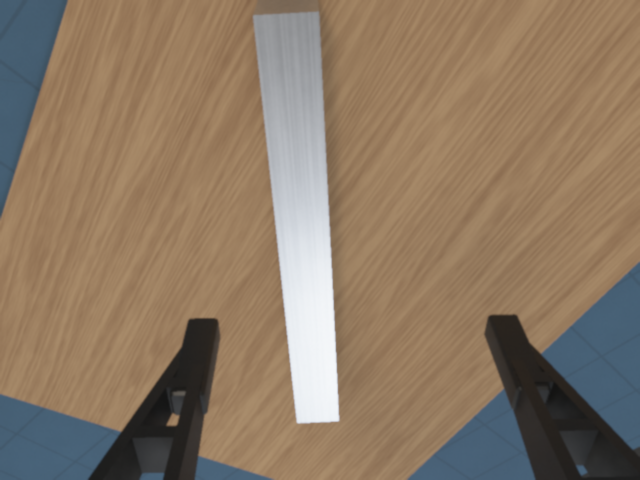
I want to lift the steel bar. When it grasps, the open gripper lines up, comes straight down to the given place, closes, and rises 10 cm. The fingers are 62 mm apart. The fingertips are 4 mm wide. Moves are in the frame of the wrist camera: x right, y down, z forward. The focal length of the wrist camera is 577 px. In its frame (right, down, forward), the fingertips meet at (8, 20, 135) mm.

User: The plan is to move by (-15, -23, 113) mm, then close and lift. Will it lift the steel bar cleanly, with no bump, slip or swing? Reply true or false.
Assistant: true
